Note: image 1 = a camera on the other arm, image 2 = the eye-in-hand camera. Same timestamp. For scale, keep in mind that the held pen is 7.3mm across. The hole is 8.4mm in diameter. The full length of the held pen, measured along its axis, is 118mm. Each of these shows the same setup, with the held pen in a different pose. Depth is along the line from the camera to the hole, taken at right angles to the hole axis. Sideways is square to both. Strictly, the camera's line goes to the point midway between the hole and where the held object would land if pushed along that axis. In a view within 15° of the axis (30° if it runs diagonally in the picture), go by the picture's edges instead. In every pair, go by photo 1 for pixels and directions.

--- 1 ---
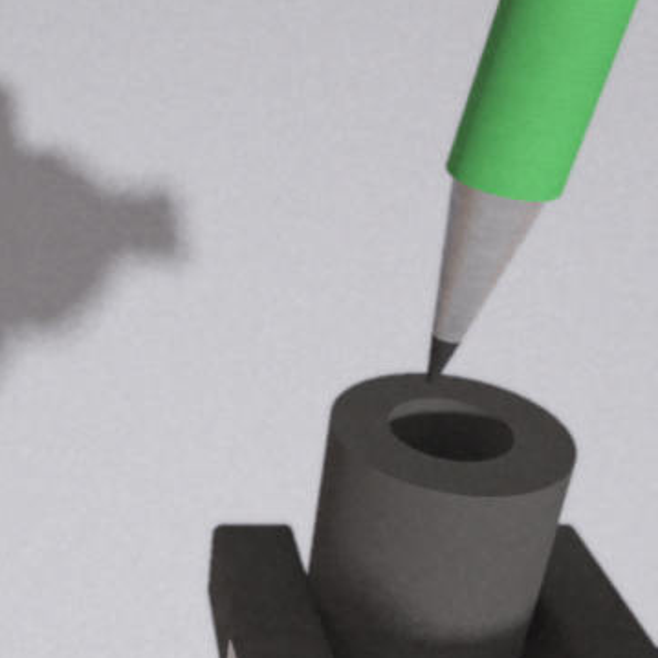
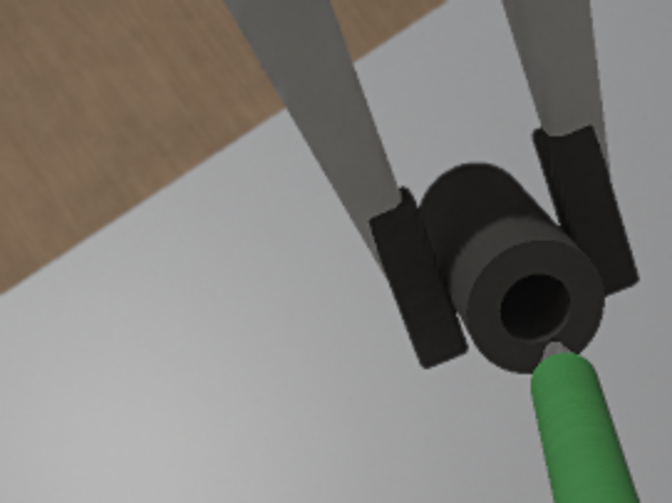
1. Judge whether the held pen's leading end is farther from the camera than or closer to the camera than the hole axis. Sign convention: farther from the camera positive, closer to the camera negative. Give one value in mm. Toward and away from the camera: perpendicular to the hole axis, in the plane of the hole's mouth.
3.4
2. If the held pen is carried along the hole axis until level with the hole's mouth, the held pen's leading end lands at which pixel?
(426, 400)
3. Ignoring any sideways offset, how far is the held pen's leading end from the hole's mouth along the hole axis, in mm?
1.6 mm

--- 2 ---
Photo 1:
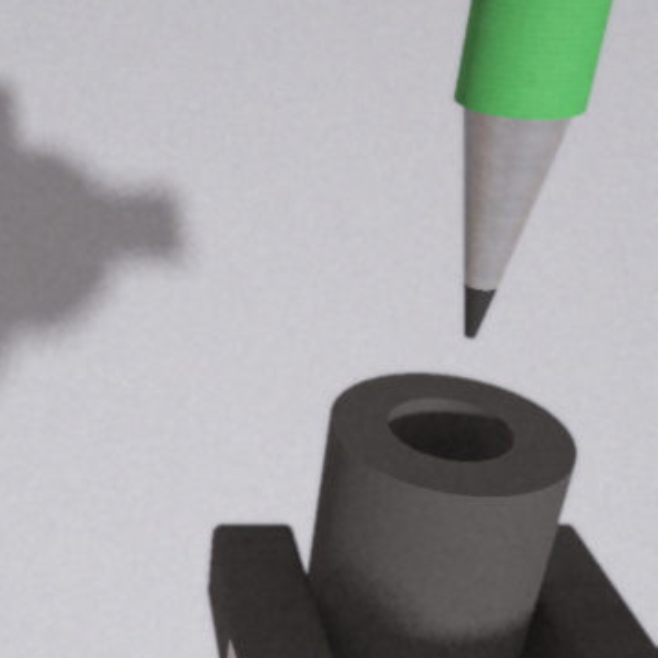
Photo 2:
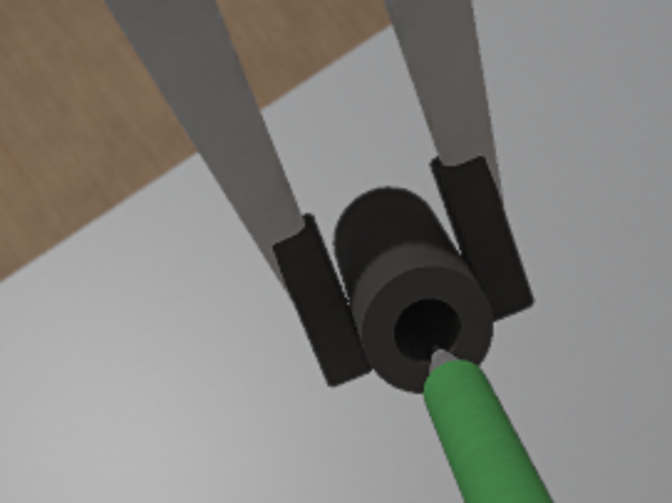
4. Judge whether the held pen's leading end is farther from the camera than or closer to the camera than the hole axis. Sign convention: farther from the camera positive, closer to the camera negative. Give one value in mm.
-0.2
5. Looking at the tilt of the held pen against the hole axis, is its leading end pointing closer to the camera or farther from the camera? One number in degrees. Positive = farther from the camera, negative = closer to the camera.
0
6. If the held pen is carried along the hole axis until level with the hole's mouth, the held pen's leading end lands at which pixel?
(450, 430)
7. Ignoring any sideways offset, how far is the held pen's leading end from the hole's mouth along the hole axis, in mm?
7.2 mm

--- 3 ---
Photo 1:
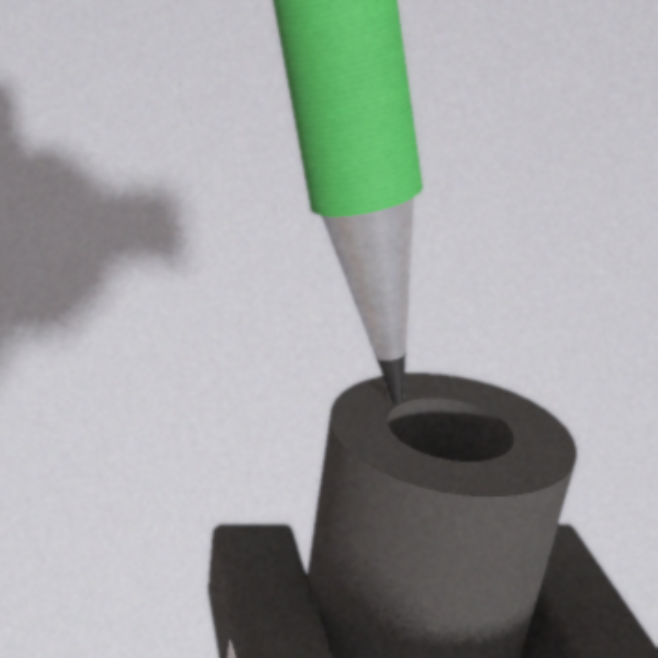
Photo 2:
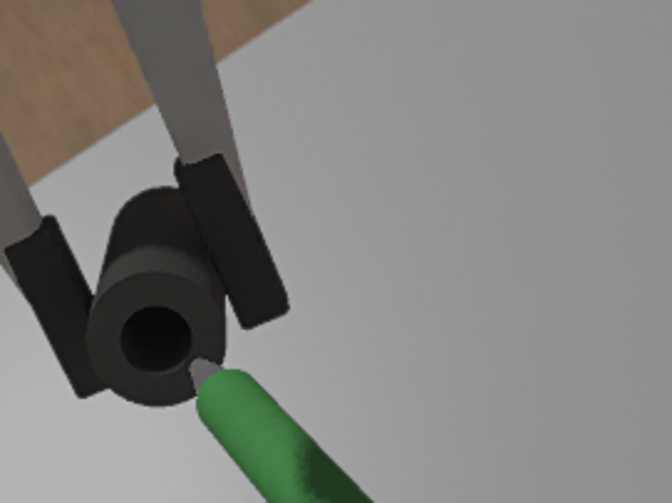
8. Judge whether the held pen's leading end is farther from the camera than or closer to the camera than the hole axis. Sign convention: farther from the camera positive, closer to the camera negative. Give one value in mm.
2.0
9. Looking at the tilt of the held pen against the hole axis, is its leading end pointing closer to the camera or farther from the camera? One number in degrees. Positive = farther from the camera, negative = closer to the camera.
-1
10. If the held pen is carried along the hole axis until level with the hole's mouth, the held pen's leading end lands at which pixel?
(397, 404)
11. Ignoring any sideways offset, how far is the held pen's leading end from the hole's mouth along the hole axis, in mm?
0.3 mm

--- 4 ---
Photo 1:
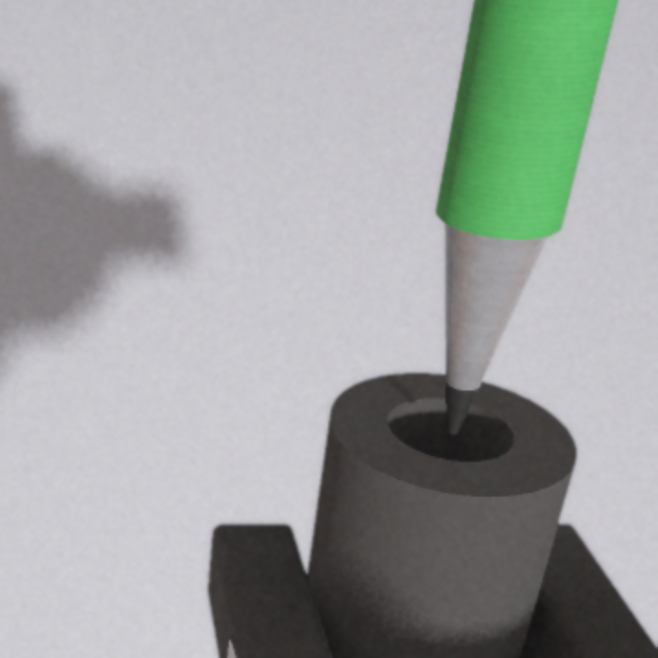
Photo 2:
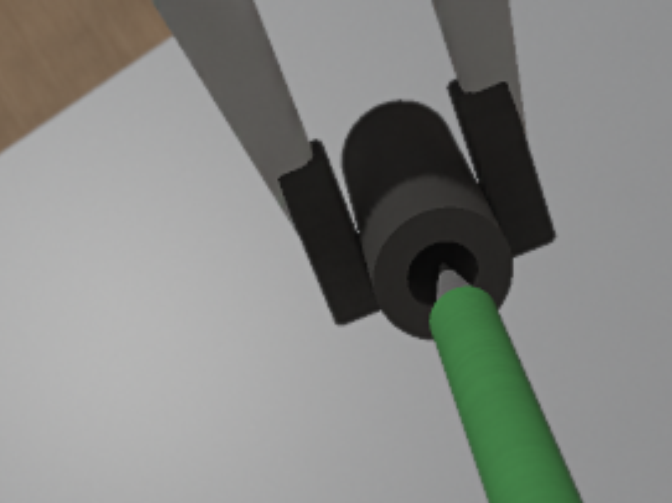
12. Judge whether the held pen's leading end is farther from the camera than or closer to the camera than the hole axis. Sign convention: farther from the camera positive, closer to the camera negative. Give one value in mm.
-1.4
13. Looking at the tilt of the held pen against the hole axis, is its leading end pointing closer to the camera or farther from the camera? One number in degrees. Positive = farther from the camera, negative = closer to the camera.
0
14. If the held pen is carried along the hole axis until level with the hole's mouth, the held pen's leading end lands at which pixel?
(450, 438)
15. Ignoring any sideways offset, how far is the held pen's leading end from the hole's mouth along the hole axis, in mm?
0.6 mm

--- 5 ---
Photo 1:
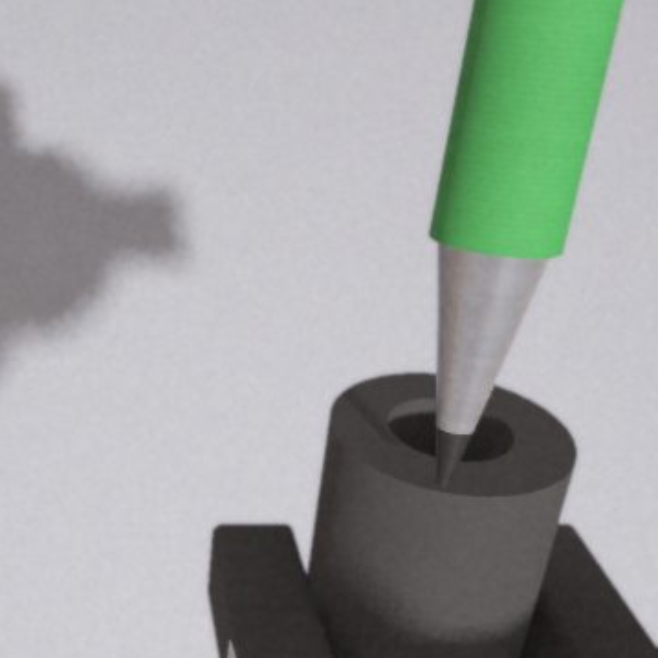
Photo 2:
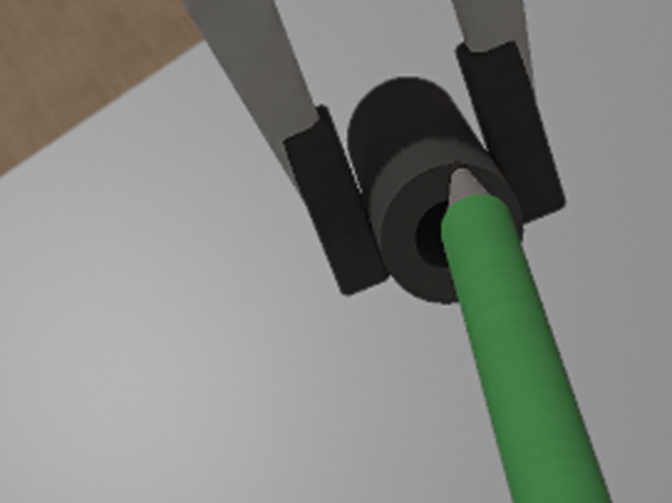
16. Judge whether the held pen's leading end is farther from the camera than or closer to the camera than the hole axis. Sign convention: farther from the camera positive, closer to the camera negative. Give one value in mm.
-8.5
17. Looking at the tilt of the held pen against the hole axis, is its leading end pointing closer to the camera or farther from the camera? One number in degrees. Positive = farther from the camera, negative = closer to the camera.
-10
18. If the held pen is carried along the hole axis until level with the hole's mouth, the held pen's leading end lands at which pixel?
(440, 494)
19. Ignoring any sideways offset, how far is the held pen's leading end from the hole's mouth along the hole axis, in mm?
0.8 mm
